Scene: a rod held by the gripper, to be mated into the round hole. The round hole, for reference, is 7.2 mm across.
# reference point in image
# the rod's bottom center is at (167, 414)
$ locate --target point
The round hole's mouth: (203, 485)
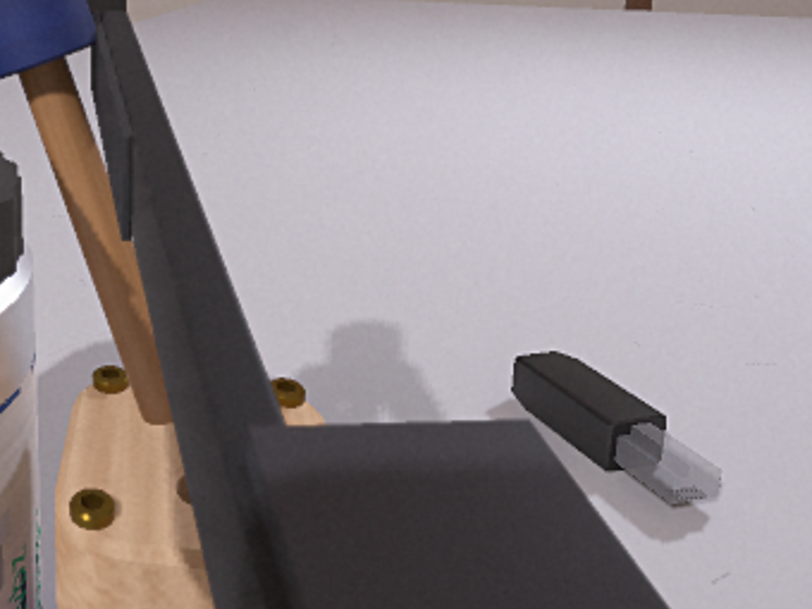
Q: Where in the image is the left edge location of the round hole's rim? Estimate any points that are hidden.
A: (175, 482)

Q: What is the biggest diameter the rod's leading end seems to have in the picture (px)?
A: 43

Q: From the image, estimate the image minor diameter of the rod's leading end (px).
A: 19

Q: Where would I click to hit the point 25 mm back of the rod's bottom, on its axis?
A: (102, 234)

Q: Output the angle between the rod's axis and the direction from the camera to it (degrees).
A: 66

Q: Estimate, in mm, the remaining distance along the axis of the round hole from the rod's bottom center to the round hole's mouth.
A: 9.1 mm

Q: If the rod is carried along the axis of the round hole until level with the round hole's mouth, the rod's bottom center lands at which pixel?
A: (166, 475)

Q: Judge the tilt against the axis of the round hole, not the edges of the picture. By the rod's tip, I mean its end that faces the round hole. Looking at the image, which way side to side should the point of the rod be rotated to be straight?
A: Left

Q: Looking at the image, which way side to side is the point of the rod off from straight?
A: Right

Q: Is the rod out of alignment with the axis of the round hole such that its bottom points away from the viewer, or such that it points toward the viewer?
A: Toward

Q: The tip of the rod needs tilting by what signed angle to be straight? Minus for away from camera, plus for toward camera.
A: -7°

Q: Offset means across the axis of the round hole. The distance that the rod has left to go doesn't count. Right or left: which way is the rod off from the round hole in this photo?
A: It's off to the left.

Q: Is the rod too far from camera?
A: Yes

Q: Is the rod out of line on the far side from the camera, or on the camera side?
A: On the far side from the camera, 1.1 mm.

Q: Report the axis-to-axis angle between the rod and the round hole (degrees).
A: 21
